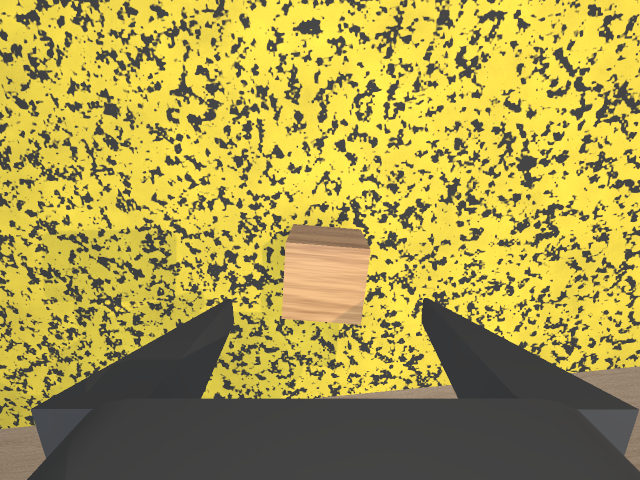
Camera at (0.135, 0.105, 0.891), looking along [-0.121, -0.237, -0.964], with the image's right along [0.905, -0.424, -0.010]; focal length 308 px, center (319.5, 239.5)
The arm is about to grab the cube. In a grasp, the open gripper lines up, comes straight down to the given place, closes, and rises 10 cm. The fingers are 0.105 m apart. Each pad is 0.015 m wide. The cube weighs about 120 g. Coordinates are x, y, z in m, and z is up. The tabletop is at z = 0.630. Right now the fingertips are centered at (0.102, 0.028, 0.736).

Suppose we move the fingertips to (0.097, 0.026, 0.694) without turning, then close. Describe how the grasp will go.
The fingers miss it, and close on air.

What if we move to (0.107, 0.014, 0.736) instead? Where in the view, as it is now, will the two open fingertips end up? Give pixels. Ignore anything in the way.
(252, 328) and (438, 327)

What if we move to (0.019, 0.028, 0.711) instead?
(134, 339) and (291, 338)

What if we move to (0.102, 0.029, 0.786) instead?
(197, 370) and (460, 369)

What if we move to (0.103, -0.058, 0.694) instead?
(305, 376) and (445, 375)

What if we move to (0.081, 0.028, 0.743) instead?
(196, 330) and (389, 330)

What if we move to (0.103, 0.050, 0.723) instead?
(222, 267) and (404, 267)

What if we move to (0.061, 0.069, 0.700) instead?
(163, 255) and (323, 254)

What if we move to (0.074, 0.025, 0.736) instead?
(193, 333) and (377, 333)
